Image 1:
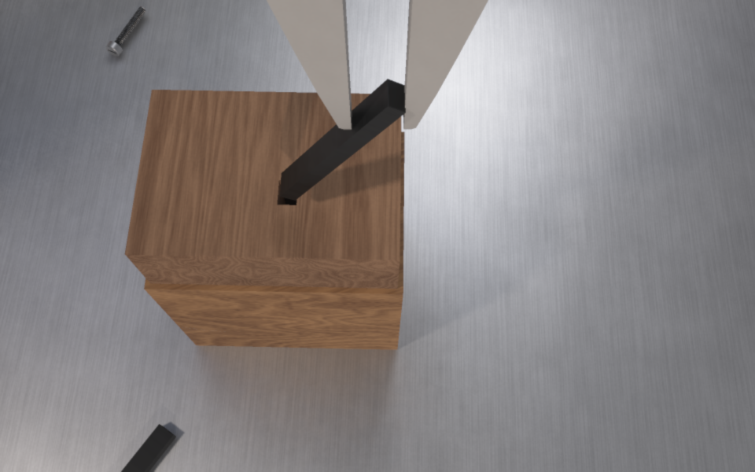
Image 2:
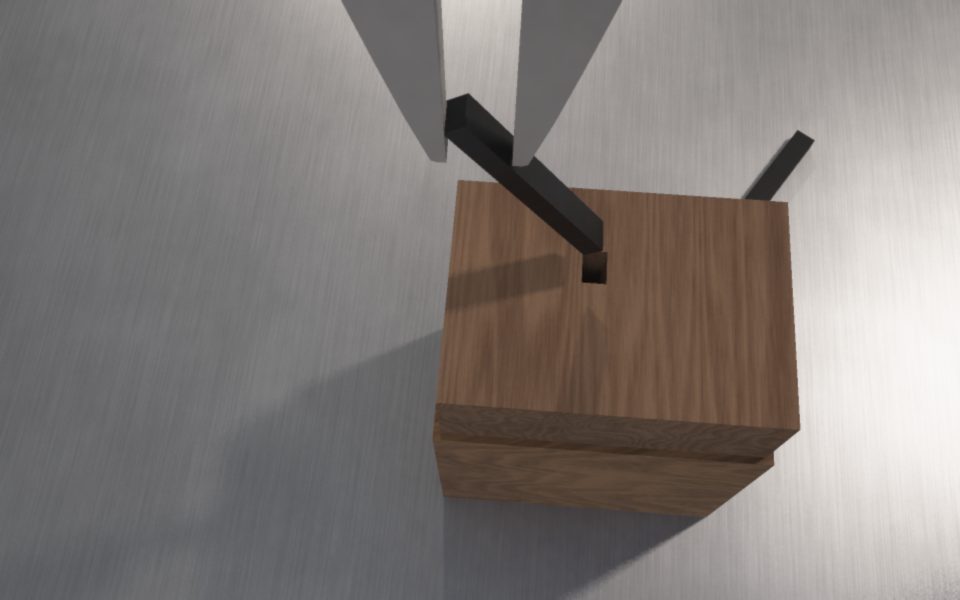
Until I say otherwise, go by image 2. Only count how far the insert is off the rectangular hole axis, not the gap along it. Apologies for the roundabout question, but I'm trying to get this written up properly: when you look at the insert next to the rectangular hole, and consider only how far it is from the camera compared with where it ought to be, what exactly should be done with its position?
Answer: Move it closer to the camera
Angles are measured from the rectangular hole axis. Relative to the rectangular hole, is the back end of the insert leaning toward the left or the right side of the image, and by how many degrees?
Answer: Toward the left side, 32 degrees
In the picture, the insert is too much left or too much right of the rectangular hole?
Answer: Too much left
